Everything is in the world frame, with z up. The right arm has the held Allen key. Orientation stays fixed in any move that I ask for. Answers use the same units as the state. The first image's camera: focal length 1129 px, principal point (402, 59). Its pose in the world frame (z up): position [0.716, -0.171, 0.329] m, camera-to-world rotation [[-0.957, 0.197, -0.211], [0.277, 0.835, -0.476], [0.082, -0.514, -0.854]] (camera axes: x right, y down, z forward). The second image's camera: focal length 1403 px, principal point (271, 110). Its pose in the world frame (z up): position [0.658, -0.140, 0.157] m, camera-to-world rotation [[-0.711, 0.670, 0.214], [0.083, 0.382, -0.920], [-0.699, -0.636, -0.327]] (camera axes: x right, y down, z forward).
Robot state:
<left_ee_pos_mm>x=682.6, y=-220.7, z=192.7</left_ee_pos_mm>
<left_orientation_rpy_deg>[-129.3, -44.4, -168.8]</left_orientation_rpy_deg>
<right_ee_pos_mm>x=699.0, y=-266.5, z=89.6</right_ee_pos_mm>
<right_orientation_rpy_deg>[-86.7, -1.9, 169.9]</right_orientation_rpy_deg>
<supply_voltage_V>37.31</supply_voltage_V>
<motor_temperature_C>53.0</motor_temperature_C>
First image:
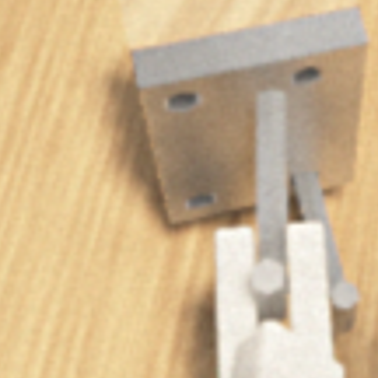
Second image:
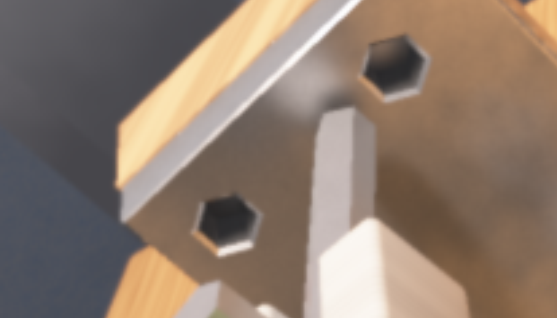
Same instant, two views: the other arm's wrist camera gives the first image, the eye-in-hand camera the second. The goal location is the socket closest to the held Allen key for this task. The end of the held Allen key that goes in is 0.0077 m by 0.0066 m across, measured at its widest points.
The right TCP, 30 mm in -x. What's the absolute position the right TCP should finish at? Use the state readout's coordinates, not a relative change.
x=669.0, y=-266.5, z=89.6
